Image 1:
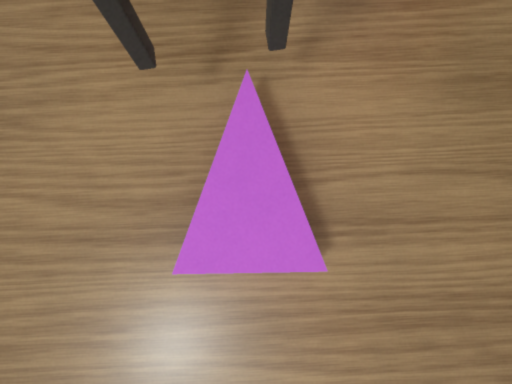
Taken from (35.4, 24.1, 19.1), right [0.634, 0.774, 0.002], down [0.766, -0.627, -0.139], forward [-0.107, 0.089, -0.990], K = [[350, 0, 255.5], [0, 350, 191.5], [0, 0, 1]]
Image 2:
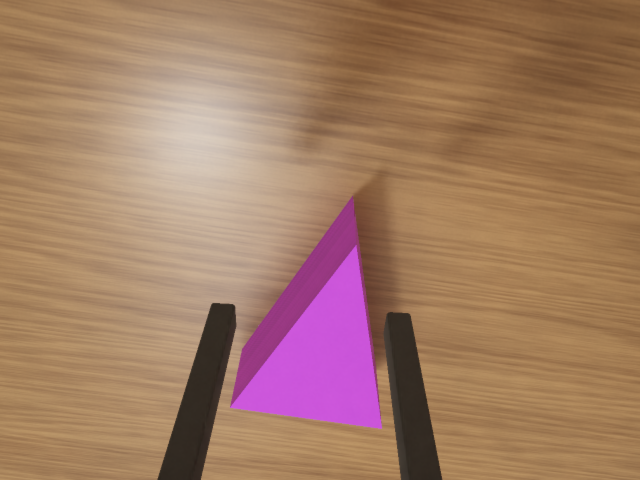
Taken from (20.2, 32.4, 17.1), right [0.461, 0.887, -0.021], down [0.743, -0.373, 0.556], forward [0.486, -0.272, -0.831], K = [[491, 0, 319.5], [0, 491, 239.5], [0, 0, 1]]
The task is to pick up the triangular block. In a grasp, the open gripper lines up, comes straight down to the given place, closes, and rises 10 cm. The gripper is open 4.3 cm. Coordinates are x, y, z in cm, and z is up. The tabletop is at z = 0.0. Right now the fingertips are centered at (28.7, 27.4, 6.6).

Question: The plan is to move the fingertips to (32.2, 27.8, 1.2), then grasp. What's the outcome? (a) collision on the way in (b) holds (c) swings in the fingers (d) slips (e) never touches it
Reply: a

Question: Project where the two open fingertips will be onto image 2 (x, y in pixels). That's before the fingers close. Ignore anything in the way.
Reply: (311, 278) and (415, 284)

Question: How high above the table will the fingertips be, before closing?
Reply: 1.2 cm

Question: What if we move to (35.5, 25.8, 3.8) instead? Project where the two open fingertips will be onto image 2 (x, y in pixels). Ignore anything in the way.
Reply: (303, 394) and (407, 399)

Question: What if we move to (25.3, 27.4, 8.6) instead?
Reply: (136, 277) and (332, 287)

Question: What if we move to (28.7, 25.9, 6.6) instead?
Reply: (193, 332) and (338, 340)

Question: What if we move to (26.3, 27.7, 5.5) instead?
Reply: (205, 229) and (358, 238)

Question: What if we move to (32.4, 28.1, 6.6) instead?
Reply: (316, 385) and (450, 392)

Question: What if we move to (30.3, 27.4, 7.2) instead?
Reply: (262, 367) and (408, 375)

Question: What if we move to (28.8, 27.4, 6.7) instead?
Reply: (236, 319) and (386, 327)
